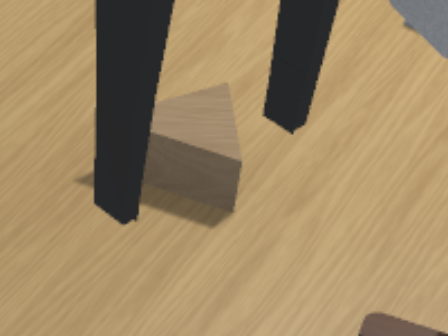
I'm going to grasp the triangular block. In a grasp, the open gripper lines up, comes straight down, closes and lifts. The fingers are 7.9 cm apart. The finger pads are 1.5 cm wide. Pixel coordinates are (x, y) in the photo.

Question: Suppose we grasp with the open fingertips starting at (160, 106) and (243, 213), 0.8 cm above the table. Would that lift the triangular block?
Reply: Yes.
